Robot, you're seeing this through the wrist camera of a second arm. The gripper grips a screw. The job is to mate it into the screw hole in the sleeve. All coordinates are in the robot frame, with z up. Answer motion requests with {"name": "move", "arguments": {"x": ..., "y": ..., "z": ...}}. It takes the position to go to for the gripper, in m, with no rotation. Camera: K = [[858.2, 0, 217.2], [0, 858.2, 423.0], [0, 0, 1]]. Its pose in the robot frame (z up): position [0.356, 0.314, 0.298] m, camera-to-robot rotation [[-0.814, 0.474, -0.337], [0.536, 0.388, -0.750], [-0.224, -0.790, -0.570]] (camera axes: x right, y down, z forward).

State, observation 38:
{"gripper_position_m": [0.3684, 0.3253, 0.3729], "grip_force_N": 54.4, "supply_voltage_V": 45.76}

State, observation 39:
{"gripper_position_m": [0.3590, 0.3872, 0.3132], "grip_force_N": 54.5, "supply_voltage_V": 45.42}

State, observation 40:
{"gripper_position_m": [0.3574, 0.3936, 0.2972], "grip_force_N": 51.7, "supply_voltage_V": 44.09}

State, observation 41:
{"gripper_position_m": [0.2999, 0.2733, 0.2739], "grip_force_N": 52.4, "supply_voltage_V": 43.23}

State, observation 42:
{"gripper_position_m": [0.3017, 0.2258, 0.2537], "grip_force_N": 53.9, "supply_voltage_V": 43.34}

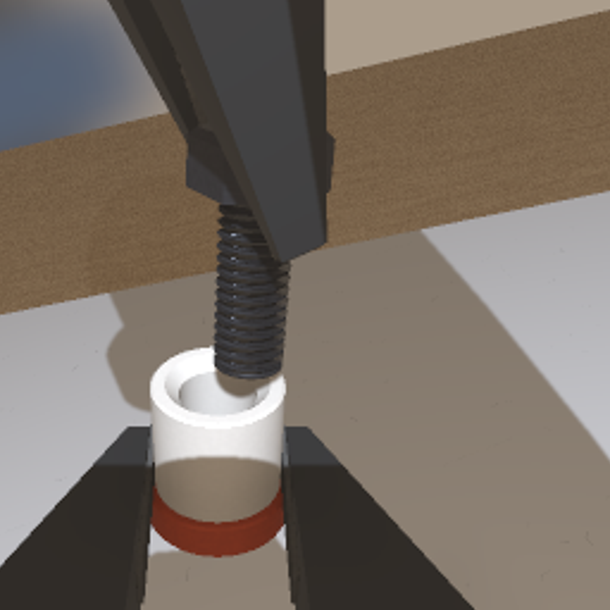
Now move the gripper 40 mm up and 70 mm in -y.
{"name": "move", "arguments": {"x": 0.3017, "y": 0.1558, "z": 0.2937}}
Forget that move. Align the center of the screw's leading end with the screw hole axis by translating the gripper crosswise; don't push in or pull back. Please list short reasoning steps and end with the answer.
Now at [0.3017, 0.2258, 0.2537]
Move by [0.0036, -0.0020, 0.0009]
x: 0.3017 + 0.0036 = 0.3053
y: 0.2258 - 0.0020 = 0.2238
z: 0.2537 + 0.0009 = 0.2546
So: {"name": "move", "arguments": {"x": 0.3053, "y": 0.2238, "z": 0.2546}}
